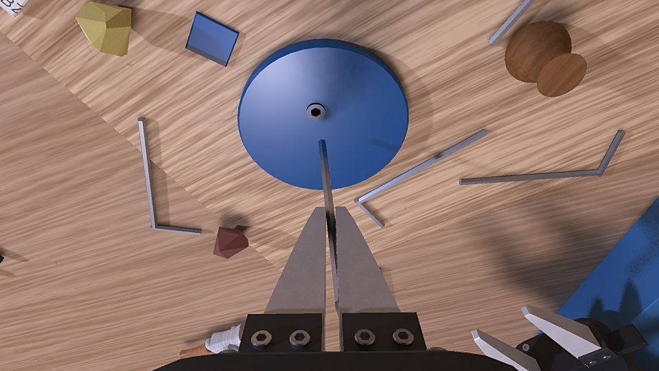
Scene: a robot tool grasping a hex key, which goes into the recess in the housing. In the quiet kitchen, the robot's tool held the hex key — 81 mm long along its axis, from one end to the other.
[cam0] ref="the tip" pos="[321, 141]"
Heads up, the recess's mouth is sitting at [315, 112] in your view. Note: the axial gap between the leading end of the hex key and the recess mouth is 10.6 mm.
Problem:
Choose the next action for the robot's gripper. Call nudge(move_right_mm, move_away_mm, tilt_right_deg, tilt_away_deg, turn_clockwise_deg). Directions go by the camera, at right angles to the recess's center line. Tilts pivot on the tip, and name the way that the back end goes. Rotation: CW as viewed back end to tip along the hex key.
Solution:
nudge(-2.5, -9.0, -3, -5, 5)
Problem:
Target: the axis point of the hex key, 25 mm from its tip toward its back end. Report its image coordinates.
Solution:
[326, 181]
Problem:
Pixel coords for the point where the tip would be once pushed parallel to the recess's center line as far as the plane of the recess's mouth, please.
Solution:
[321, 128]
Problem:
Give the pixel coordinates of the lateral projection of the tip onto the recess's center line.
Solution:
[316, 125]
